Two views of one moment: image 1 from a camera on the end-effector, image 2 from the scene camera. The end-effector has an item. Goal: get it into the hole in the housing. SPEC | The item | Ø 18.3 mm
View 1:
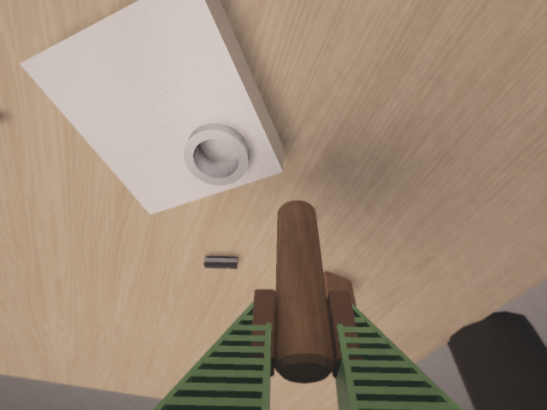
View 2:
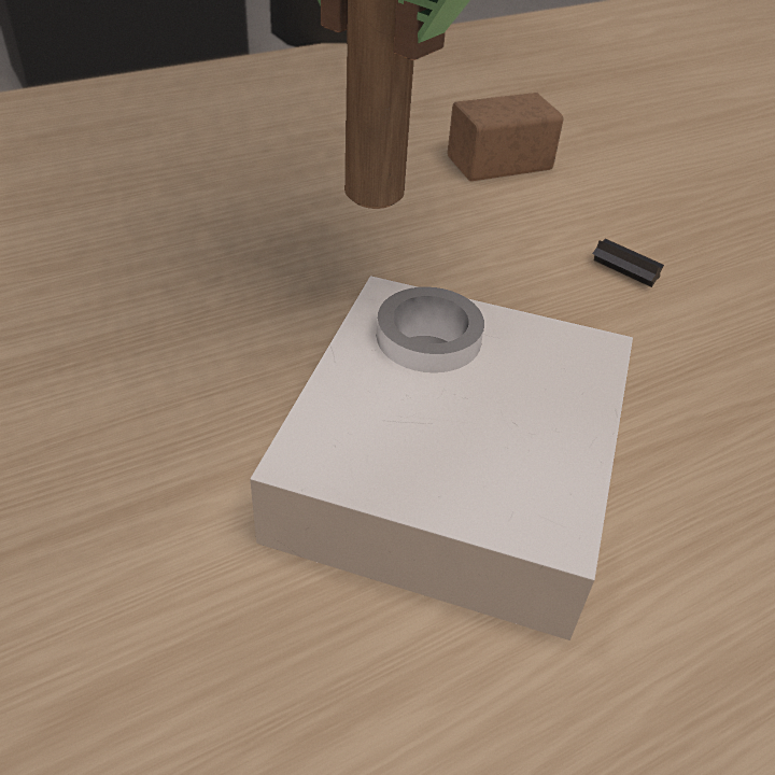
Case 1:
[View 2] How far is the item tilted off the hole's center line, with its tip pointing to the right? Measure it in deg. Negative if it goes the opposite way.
0

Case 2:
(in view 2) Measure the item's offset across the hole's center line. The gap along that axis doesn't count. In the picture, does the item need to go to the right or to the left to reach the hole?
It needs to go to the right.

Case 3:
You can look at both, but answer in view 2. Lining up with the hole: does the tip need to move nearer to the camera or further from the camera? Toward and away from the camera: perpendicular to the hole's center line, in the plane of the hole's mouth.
Nearer
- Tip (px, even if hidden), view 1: [296, 212]
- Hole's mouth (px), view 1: [216, 159]
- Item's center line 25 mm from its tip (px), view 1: [298, 252]
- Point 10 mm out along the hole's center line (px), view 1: [212, 171]
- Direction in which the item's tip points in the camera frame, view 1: [0.02, -0.64, 0.77]
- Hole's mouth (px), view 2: [431, 318]
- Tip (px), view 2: [374, 196]
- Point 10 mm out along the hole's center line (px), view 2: [434, 290]
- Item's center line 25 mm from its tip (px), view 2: [377, 118]
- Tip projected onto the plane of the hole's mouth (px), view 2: [372, 239]
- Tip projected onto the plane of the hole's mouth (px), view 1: [295, 192]

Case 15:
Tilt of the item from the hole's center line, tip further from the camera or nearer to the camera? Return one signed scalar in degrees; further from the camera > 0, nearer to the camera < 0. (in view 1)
0
